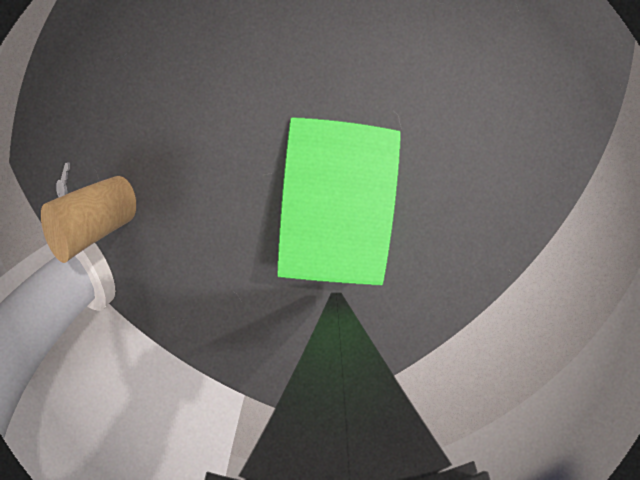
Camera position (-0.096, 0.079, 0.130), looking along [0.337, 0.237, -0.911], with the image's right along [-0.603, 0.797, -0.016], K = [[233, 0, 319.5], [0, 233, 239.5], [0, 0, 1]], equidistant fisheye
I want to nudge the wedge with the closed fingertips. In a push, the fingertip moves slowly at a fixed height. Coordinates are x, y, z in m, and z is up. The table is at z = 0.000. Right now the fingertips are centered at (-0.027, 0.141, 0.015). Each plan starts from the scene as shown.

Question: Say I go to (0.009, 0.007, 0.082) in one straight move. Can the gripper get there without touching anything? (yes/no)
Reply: yes

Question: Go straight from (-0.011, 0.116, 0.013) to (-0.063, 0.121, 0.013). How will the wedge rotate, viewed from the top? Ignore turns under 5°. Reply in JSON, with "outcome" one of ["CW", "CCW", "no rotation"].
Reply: {"outcome": "CCW"}

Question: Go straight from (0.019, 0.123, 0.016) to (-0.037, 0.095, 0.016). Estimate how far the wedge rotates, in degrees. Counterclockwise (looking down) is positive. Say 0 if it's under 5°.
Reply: -17
